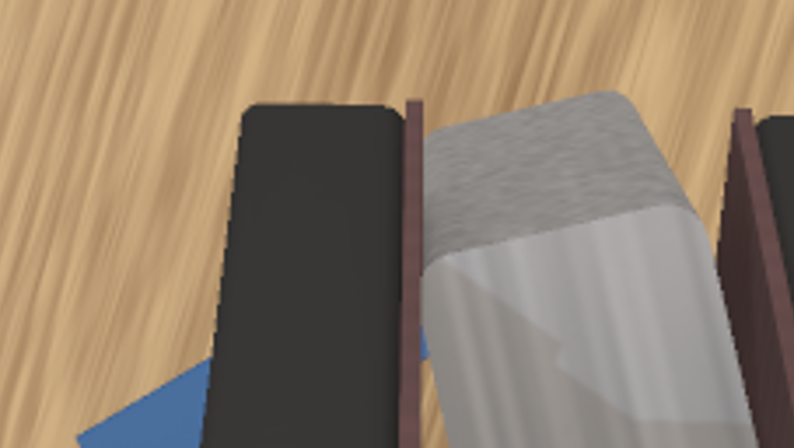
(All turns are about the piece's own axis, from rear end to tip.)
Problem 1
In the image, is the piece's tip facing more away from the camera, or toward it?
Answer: Away
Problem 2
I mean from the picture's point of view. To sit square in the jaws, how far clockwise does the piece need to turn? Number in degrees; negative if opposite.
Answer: +14
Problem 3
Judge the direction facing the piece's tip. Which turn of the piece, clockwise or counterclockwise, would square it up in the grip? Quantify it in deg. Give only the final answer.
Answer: 14° counterclockwise
